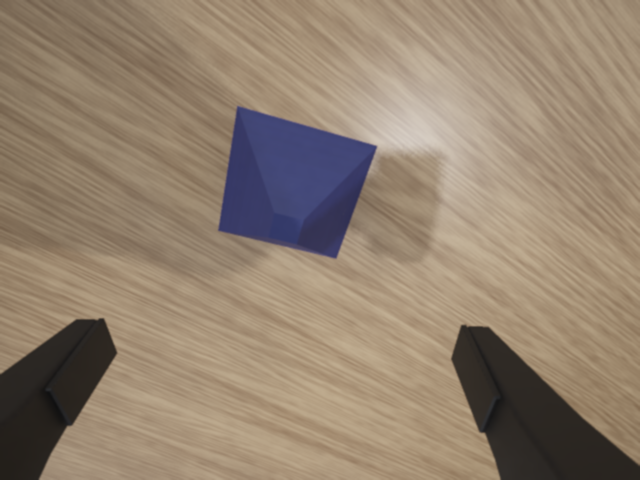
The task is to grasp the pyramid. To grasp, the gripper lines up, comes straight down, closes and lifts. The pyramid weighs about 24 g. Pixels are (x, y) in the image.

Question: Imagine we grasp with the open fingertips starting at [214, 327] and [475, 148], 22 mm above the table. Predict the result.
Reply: It slips out of the fingers as they lift.
